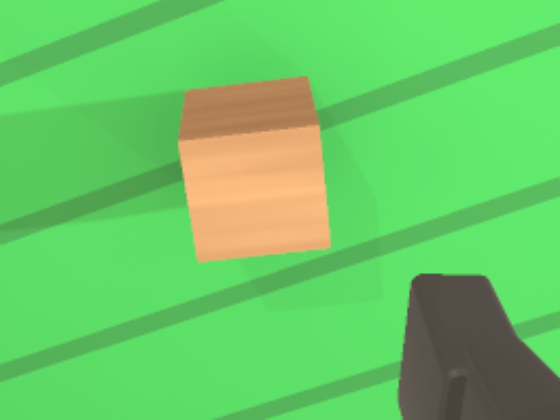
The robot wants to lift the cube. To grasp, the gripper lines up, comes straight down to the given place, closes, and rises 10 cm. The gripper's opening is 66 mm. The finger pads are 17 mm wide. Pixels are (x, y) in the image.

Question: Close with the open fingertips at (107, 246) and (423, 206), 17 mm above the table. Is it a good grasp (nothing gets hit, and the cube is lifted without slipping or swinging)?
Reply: Yes
